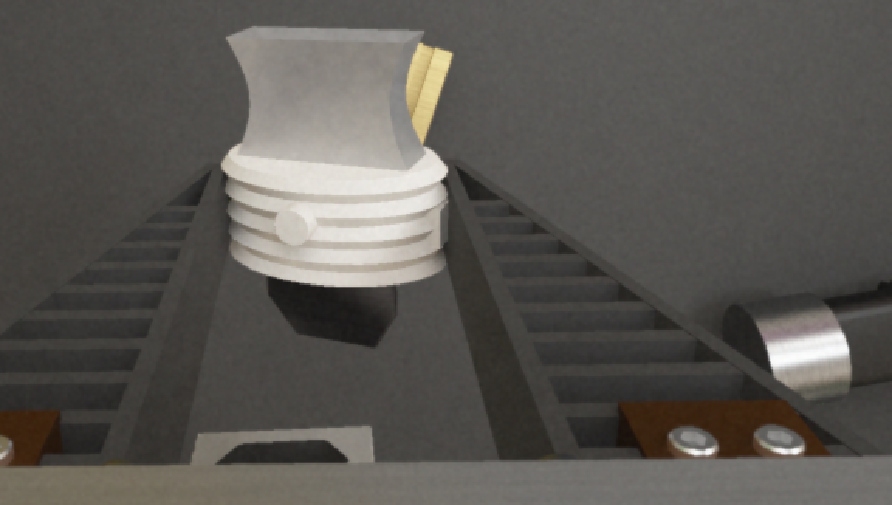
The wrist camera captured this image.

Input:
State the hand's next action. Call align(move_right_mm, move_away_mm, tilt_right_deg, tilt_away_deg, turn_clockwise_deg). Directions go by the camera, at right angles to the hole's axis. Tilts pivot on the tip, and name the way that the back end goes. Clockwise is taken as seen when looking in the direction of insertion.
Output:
align(-13.8, 2.8, 0, 4, -25)

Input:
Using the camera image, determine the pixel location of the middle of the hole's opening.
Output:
[281, 453]

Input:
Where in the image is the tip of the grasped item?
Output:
[340, 334]

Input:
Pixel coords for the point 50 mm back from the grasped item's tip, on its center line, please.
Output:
[326, 94]

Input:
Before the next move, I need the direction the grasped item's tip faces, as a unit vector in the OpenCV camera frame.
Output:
[0.06, 0.94, 0.35]

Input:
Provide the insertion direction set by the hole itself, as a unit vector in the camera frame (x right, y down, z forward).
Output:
[0.06, 0.96, 0.28]

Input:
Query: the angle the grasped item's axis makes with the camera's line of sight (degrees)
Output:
61°

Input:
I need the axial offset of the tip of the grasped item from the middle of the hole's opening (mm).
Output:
28.2 mm

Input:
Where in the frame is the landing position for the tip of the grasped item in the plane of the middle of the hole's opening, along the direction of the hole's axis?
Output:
[347, 456]
